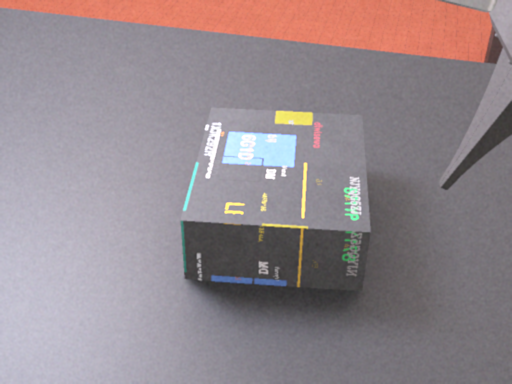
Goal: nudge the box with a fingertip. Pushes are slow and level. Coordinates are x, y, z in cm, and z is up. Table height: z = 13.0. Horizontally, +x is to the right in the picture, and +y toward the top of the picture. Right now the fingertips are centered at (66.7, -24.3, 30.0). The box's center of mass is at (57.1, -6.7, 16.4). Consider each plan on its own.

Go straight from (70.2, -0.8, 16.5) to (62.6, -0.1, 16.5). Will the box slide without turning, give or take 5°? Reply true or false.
false

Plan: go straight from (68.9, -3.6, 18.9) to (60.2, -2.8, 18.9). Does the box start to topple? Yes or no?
No

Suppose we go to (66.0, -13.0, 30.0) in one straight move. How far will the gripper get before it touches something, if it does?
All the way

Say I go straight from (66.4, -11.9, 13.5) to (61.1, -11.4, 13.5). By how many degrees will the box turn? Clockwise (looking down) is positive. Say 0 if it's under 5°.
9

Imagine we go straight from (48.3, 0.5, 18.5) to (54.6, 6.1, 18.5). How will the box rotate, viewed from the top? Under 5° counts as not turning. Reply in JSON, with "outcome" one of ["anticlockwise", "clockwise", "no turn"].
{"outcome": "clockwise"}

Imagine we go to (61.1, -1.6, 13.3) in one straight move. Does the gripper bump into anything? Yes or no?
Yes
